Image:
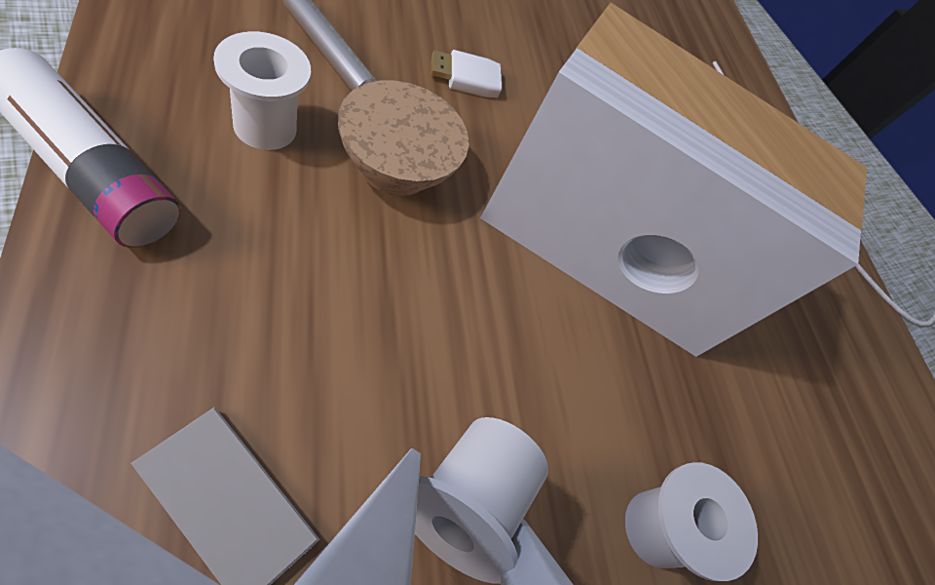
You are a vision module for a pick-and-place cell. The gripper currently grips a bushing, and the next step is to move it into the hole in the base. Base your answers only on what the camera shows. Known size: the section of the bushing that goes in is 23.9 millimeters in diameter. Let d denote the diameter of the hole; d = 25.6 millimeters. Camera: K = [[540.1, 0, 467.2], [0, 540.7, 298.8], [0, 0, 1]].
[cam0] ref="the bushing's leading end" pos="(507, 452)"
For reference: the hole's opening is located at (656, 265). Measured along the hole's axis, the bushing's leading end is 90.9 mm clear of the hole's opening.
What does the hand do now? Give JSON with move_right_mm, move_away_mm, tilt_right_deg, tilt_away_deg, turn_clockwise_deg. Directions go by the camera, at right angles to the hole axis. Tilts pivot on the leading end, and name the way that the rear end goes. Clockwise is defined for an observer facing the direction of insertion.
{"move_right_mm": 18.9, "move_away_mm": 7.0, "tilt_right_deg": 6, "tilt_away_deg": 12, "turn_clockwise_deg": 0}
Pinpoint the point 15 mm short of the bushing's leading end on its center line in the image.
(478, 495)
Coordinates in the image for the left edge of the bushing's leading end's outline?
(469, 428)
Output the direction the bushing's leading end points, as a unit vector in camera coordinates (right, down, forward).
[0.53, -0.53, 0.67]
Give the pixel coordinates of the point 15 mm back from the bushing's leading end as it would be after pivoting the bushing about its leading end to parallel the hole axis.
(482, 503)
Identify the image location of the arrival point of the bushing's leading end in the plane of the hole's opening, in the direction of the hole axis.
(611, 233)
